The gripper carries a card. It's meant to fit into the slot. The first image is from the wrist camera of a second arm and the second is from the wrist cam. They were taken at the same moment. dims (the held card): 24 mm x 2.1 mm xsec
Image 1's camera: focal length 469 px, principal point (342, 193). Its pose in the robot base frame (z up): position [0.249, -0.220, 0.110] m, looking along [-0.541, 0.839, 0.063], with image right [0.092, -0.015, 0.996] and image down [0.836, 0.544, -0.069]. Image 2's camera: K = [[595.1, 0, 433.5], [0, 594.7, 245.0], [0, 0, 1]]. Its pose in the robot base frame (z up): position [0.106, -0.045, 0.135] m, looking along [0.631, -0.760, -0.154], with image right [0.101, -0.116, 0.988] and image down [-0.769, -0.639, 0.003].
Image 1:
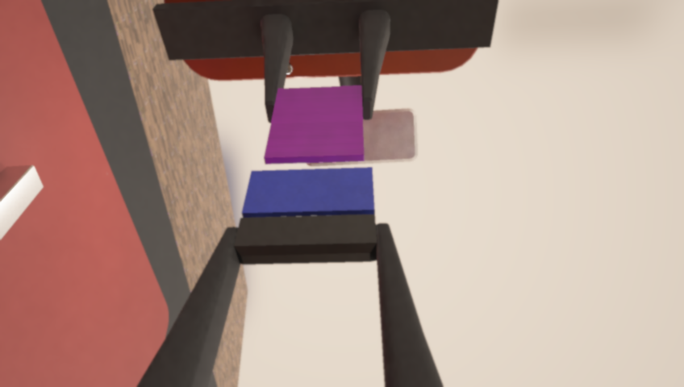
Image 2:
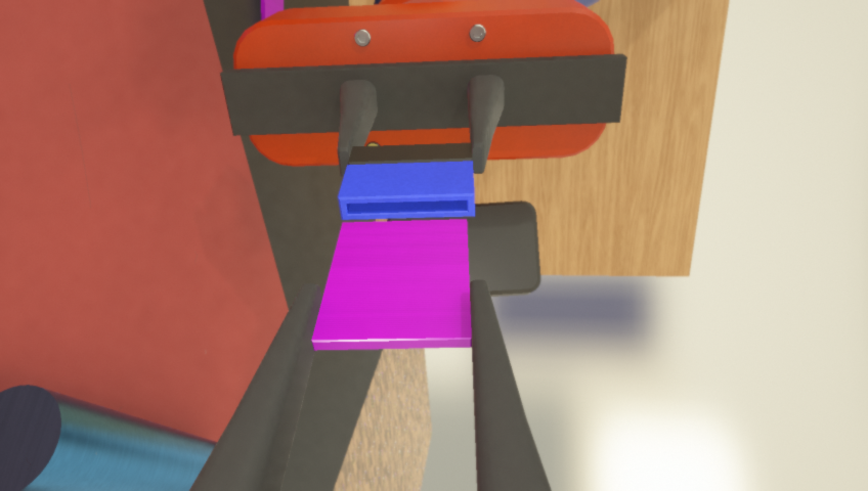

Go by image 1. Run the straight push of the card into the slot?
Yes. It's lined up and straight, so guide it straight in.
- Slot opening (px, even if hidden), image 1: (312, 176)
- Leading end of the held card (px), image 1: (314, 160)
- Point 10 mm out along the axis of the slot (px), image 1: (314, 149)
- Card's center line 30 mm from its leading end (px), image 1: (319, 93)
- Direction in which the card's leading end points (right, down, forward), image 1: [-0.01, 0.69, -0.73]
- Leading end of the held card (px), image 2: (404, 224)
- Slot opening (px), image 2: (406, 207)
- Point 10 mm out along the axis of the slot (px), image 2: (403, 236)
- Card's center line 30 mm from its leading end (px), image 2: (392, 335)
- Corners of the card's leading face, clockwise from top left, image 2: (342, 221), (466, 218), (467, 227), (344, 230)
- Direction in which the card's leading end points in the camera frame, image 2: [0.02, -0.59, 0.81]
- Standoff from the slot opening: 6.0 mm
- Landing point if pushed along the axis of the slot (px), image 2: (406, 207)
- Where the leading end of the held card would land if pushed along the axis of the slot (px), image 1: (312, 176)
